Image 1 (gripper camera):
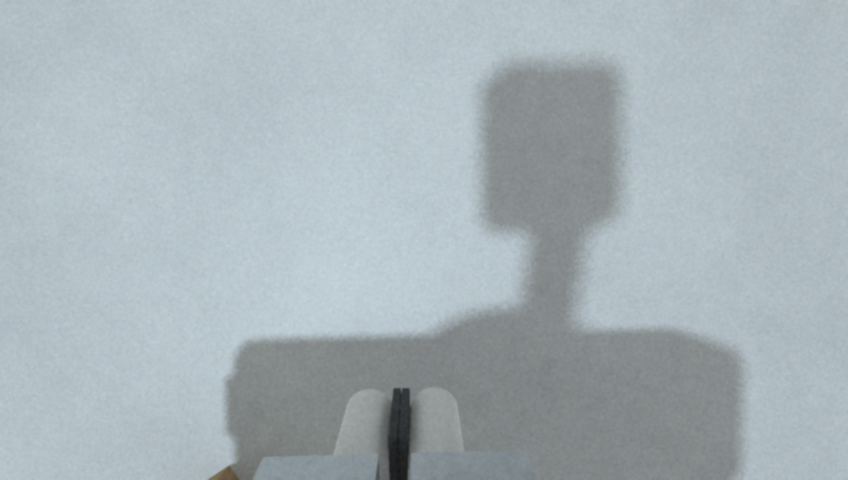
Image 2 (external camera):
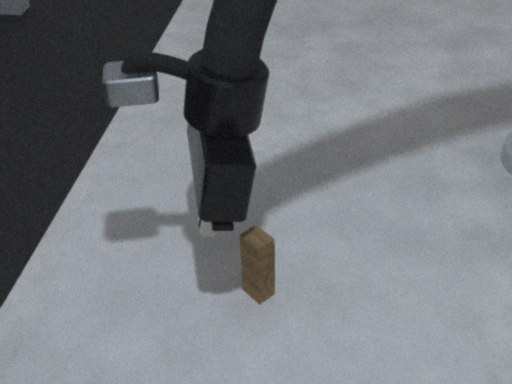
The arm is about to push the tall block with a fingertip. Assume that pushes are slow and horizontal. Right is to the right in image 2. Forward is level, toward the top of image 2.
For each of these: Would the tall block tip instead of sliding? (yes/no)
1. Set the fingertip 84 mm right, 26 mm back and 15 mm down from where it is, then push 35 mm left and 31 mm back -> no
